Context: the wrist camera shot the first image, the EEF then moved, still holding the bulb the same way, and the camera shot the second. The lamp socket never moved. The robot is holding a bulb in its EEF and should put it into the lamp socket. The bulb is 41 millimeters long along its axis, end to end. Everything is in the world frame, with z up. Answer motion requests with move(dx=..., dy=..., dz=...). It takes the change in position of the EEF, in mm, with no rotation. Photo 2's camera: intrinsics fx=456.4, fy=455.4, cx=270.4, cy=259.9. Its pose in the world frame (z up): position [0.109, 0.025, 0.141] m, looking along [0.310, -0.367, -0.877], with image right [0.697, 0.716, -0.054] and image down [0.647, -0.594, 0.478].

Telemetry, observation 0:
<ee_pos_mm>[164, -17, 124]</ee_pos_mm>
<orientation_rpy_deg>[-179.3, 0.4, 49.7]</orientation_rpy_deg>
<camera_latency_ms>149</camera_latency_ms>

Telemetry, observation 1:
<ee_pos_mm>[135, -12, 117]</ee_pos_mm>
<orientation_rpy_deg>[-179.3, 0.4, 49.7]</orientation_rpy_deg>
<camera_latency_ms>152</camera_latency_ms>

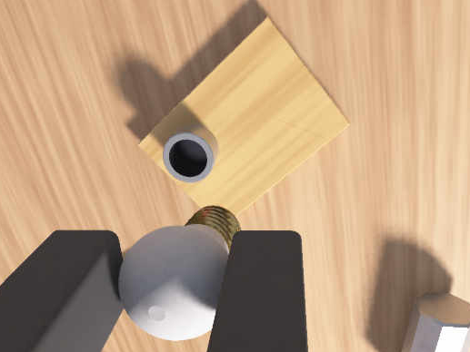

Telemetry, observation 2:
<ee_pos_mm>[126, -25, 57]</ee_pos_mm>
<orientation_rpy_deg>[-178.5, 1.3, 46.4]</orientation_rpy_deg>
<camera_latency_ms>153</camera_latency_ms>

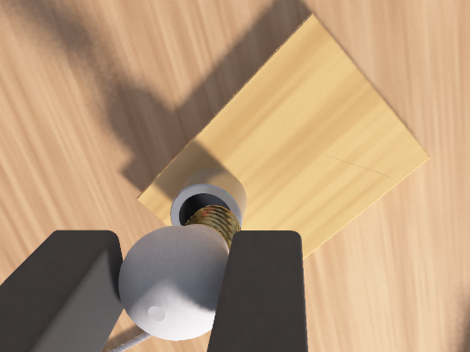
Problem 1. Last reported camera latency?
153 ms
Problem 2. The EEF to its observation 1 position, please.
move(dx=9, dy=13, dz=60)
